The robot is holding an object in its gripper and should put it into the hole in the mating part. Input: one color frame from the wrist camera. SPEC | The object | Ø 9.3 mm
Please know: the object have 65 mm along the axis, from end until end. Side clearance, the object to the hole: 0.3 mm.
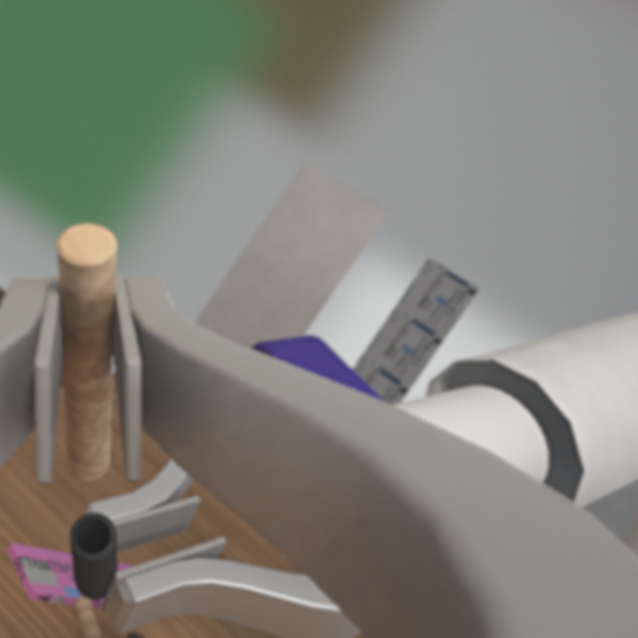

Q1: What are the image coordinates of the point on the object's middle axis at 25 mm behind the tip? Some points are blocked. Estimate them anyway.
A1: (87, 393)
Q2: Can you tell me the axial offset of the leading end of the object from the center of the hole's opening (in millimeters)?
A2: 50
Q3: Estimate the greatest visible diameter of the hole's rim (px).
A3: 37
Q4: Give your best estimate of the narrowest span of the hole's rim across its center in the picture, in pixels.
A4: 35
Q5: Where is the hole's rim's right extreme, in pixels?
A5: (111, 533)
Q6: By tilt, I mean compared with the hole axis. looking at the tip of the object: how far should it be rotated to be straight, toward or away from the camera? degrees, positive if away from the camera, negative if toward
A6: -3°
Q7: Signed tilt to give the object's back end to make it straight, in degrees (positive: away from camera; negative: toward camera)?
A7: +3°
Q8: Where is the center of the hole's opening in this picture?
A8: (93, 535)
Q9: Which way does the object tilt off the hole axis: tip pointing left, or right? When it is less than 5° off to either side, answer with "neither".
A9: neither
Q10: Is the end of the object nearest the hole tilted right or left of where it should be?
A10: left
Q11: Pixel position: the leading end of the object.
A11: (88, 461)
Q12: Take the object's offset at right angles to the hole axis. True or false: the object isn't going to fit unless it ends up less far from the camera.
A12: False
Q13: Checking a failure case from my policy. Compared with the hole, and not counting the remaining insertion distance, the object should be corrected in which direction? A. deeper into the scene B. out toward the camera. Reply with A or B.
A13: A
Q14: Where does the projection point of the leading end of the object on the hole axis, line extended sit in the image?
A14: (85, 422)
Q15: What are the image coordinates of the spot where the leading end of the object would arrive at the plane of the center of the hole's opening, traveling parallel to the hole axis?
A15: (96, 572)
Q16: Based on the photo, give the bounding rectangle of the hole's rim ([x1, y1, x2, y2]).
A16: [75, 517, 111, 554]
